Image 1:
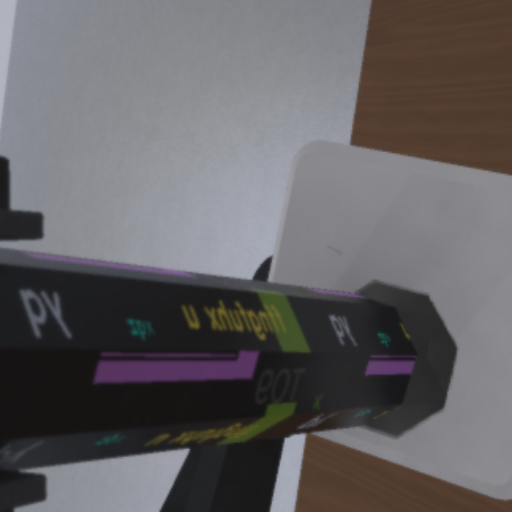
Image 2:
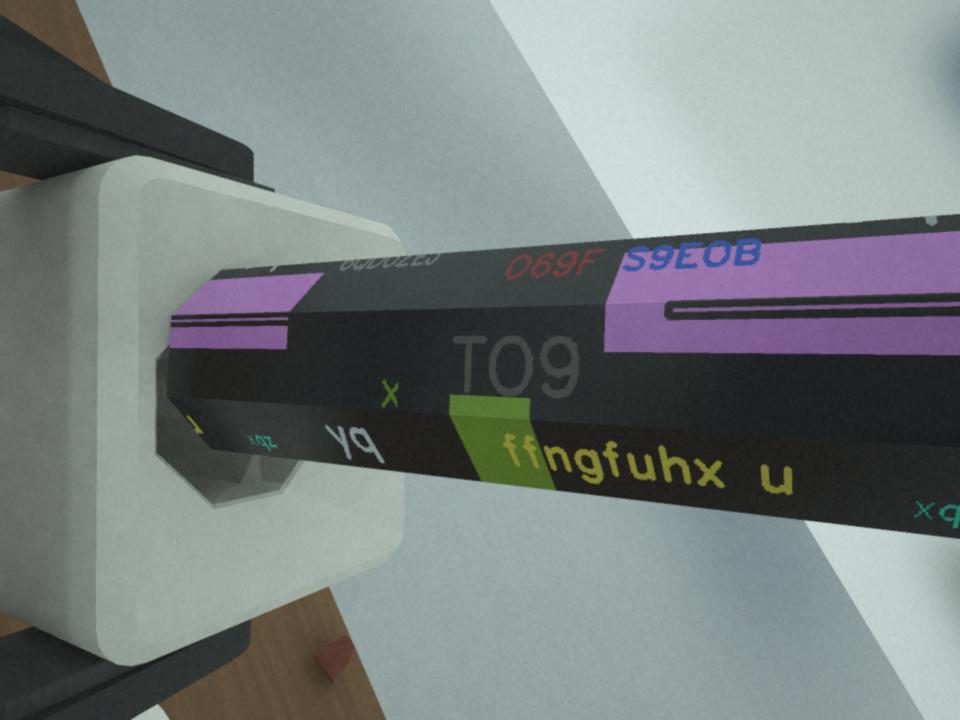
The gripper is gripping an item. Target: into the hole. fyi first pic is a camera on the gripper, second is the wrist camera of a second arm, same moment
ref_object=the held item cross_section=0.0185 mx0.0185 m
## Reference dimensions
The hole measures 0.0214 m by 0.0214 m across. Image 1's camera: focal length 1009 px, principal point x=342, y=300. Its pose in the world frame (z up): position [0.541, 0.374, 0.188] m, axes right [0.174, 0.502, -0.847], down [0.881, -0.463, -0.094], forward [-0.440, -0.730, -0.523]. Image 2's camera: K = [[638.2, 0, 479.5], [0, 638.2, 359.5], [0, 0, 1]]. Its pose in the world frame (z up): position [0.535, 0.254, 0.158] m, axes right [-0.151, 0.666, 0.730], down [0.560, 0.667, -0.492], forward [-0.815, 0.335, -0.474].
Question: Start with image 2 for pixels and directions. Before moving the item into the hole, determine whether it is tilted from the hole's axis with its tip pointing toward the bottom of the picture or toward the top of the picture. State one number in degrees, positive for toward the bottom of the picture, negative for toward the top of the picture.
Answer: 0

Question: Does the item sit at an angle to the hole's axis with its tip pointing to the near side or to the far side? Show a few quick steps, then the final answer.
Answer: Tip at x=245, y=361
50 mm back along its center line: x=742, y=372
If it were straight, that would be at x=737, y=367
The difference has a component of 6.3 px to the far side
At about 2.52 px/mm, that's 6.3 / 2.52 = 2.5 mm
Its back end leans asin(2.5 / 50) = 3° that way, so its tip points to the near side
Answer: Near side

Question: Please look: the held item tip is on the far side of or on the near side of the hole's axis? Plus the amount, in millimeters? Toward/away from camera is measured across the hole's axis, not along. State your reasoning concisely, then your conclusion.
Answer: Image 2: tip at x=245, y=361, hole at x=250, y=400
Image 1: tip at x=355, y=359, hole at x=384, y=358
Let g be the gap along the axis, d the offset away from image 2's camera, and s the offset downward in image 2
s ≈ -4.3 mm
In image 2 it looks -0.9 mm out along the axis: 0.63 g + 0.77 d + 0.04 s = -0.9
In image 1 it looks -0.4 mm across the axis (down is positive): -0.92 d + 0.4 s = -0.4
Solving: g = 0.6 mm, d = -1.4 mm
Answer: 1.4 mm to the near side
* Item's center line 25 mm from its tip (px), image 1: x=267, y=358
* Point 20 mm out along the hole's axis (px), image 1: x=317, y=365
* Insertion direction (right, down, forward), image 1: [0.48, 0.01, 0.88]
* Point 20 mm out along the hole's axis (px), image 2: x=393, y=409
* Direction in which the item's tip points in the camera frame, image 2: [-0.88, -0.01, 0.47]
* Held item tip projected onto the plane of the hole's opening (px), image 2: x=242, y=361
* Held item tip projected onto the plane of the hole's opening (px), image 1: x=357, y=358
